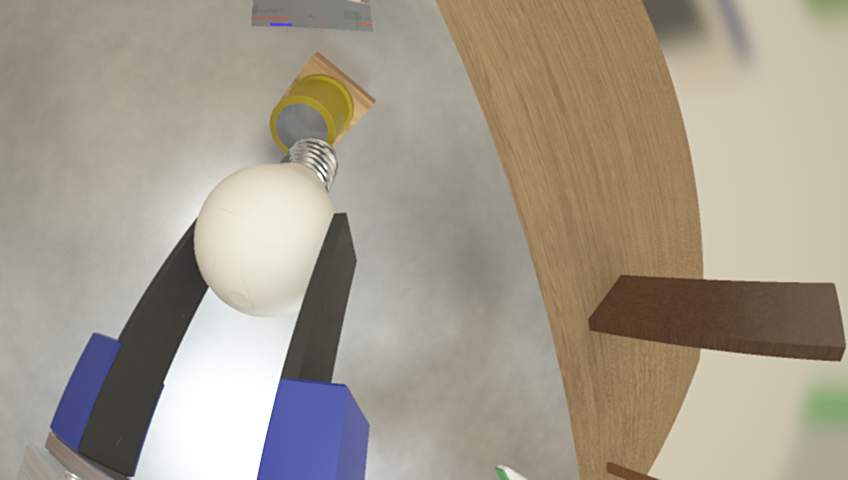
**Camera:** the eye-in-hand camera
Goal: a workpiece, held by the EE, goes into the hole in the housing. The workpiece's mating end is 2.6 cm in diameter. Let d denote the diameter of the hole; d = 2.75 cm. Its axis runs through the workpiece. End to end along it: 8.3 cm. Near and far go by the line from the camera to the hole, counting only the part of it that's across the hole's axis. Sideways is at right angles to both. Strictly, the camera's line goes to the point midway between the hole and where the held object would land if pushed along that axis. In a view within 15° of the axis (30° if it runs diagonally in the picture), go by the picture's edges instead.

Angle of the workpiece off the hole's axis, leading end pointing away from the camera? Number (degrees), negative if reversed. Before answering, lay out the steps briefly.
If it were straight, the workpiece would be seen about 36° from end-on
It's seen about 33° from end-on
Its rear end leans 36 - 33 = 3° nearer to the camera, so its leading end points further from the camera
So: 3
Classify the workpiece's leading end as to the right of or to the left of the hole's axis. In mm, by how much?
14.3 mm right
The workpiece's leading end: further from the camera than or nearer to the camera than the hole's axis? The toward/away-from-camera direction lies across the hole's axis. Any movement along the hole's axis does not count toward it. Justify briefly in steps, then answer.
Leading end at (314, 160), hole at (301, 129)
Gap along the axis ≈ 8.4 mm
Pushed straight in, it lands at (319, 152)
Its miss has a component of 7.5 px further from the camera
Scale that way ≈ 1.71 px/mm
Offset = 7.5 / 1.71 = 4.4 mm
So: Further
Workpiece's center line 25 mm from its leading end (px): (297, 189)
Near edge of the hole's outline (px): (315, 109)
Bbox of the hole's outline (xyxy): [275, 103, 327, 154]
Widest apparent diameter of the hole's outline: 55 px
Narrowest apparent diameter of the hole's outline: 48 px
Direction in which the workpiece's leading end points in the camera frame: [0.01, -0.64, 0.77]
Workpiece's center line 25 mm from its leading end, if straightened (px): (296, 191)
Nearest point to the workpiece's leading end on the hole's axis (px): (294, 137)
